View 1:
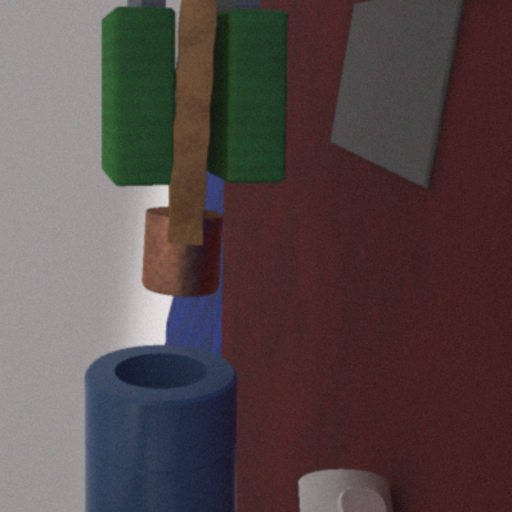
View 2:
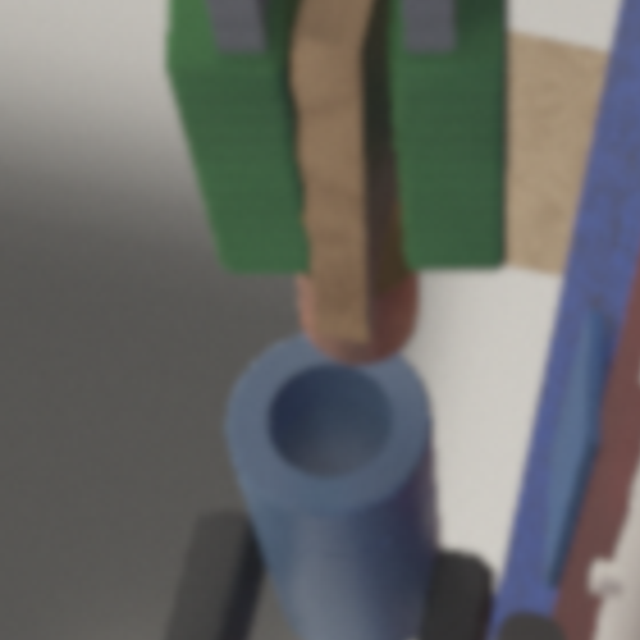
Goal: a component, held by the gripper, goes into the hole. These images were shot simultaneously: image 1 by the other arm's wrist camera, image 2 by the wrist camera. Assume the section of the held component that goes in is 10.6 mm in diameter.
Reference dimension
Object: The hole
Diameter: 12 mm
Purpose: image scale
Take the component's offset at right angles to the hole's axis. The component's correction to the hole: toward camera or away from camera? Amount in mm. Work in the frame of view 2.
Toward camera, 4.2 mm.

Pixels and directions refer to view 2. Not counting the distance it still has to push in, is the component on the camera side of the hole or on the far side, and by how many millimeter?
On the far side, 4.2 mm.

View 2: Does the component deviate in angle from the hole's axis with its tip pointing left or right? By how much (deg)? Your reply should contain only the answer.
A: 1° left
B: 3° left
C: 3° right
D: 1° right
B
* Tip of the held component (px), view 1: [180, 287]
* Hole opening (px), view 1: [160, 369]
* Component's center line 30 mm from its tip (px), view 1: [193, 67]
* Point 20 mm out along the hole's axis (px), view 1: [160, 216]
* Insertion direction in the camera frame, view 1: [0.00, 1.00, 0.04]
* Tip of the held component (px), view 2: [360, 316]
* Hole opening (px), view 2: [329, 419]
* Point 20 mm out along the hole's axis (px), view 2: [304, 292]
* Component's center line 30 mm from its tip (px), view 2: [351, 64]
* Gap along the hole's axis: 9.4 mm
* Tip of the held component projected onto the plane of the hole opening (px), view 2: [368, 374]
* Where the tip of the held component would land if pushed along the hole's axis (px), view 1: [179, 354]

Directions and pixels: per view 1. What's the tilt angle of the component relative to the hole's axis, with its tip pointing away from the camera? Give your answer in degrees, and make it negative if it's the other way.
-1

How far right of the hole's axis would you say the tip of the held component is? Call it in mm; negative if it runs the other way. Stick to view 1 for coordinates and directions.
2.5

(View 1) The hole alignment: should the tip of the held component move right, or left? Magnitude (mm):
Left, 2.5 mm
